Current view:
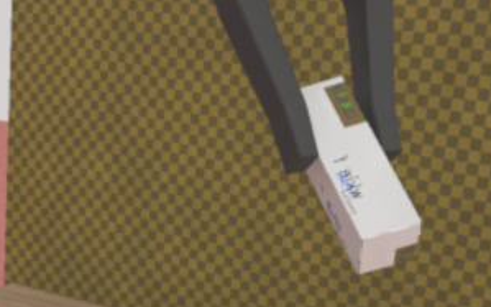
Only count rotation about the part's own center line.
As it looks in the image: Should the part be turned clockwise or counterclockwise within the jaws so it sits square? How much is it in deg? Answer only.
Clockwise, 18°
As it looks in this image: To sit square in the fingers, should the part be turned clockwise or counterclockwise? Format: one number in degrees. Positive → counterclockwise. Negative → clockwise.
-18
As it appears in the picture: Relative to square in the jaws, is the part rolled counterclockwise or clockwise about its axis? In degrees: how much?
Counterclockwise, 18°
